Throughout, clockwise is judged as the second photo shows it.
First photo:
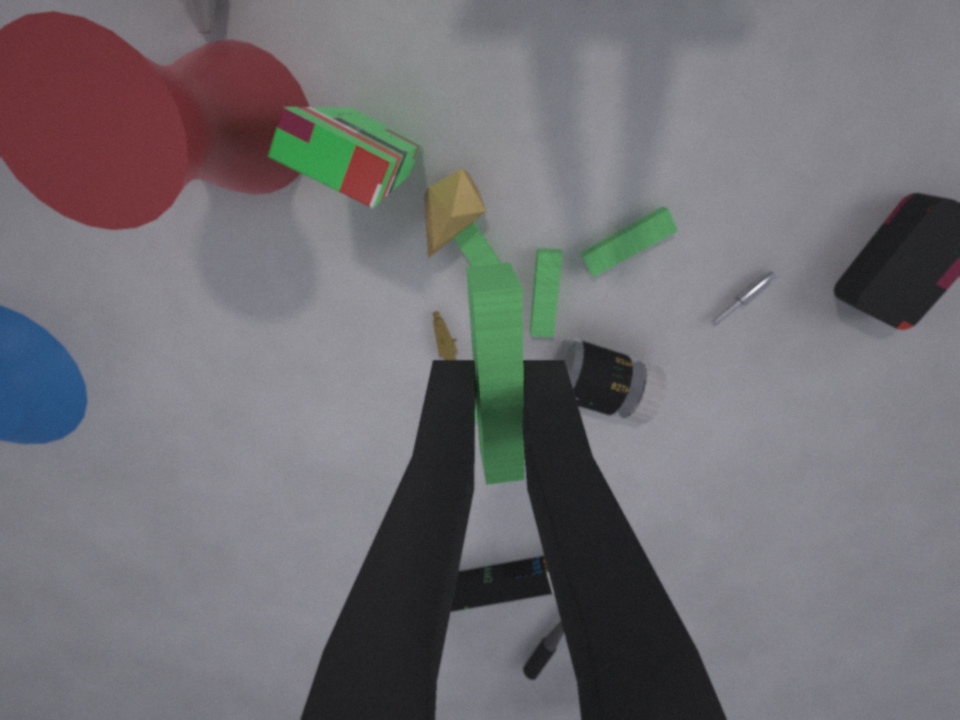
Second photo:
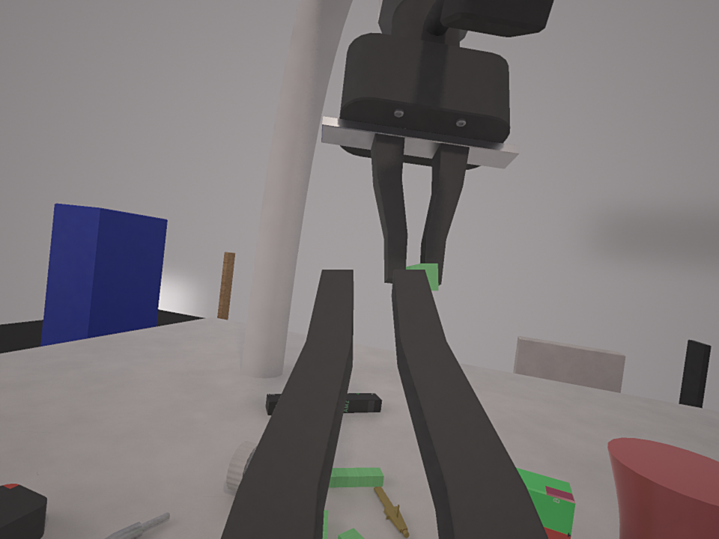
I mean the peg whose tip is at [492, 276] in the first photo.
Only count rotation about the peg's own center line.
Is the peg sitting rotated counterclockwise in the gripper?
yes

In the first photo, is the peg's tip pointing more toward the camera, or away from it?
toward

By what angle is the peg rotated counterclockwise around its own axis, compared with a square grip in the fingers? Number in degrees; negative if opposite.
7.0
